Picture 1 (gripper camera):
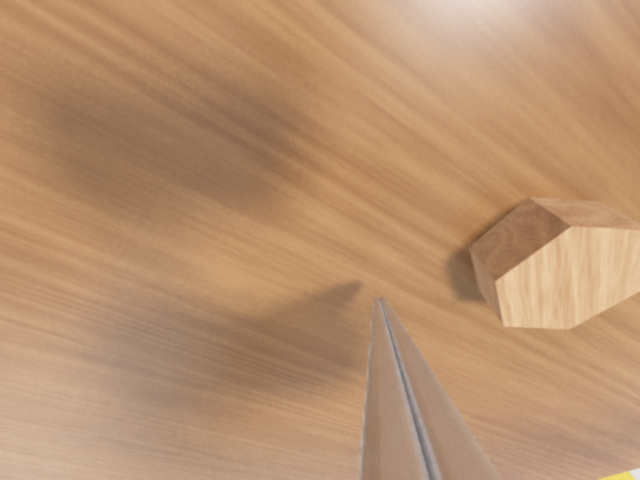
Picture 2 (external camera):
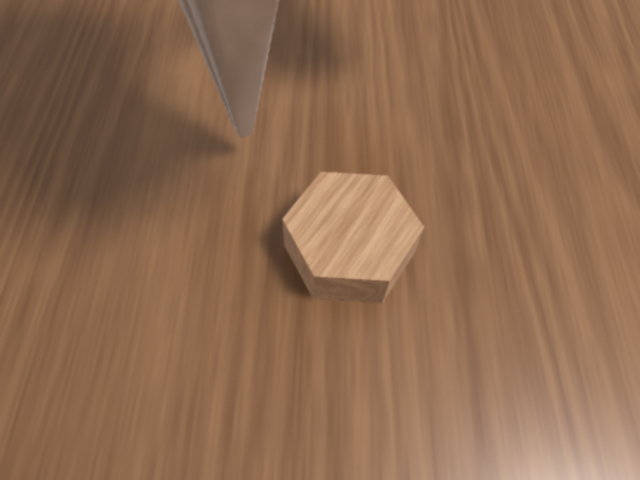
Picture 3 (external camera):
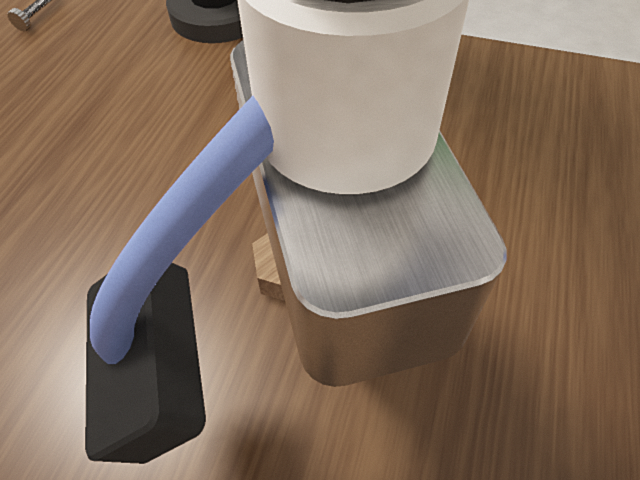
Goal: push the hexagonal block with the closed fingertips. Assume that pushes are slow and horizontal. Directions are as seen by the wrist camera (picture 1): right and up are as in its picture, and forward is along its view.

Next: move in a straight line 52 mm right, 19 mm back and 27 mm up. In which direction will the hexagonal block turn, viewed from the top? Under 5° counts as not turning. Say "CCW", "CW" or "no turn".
CW

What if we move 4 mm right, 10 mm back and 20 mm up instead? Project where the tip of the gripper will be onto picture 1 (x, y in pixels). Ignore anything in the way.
(396, 248)
